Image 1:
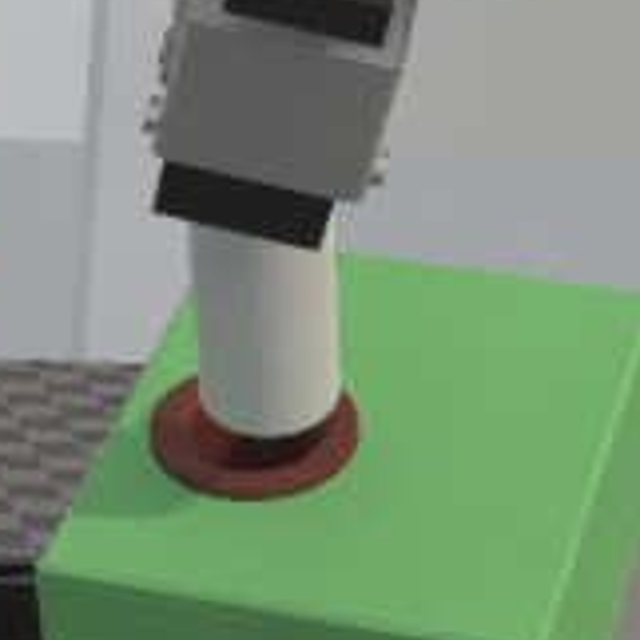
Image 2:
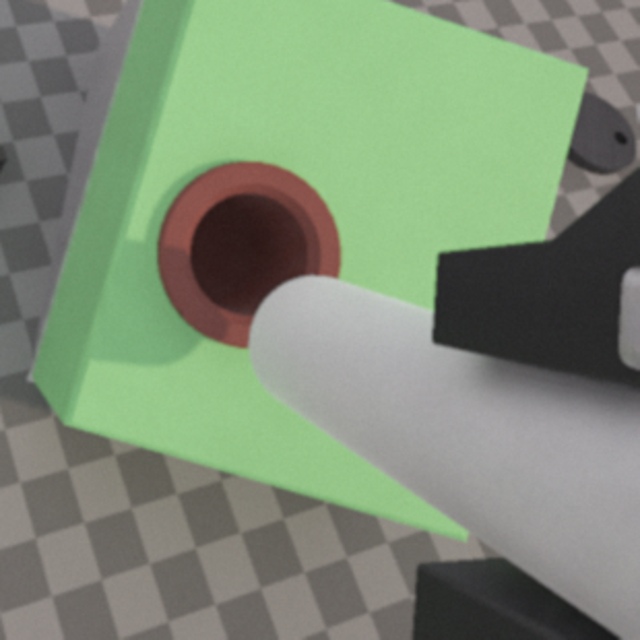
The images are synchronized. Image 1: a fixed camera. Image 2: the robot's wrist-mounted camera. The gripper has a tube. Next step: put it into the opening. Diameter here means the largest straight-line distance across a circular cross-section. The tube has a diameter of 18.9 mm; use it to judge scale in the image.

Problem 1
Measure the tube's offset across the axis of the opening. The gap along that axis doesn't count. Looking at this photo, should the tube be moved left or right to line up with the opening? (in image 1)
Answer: It should be moved left.

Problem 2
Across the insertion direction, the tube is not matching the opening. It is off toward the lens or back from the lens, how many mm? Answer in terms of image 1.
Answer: Toward the lens, 11.4 mm.

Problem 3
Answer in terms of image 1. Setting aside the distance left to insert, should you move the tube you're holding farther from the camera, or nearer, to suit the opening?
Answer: Farther

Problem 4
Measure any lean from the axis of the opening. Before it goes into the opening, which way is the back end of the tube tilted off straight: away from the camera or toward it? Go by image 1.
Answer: The back end is tilted 4° toward the camera.

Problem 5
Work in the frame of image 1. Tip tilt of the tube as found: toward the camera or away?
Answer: As found, the tip is tilted 4° away from the camera.

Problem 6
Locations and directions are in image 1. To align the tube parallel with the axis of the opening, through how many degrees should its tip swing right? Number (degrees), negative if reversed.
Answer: 0
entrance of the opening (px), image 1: [253, 421]
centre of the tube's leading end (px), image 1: [269, 388]
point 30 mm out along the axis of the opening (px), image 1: [241, 246]
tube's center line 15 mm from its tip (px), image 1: [264, 302]
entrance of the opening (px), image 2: [252, 254]
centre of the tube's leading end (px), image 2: [314, 343]
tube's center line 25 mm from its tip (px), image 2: [418, 395]
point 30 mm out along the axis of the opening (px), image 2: [348, 272]
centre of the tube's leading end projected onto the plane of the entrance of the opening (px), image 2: [271, 327]
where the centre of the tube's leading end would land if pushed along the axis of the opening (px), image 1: [274, 472]

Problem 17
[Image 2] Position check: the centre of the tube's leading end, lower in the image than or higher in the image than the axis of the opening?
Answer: lower

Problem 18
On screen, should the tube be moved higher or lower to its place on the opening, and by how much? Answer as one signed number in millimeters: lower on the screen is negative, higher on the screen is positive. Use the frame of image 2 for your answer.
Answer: +10.1 mm
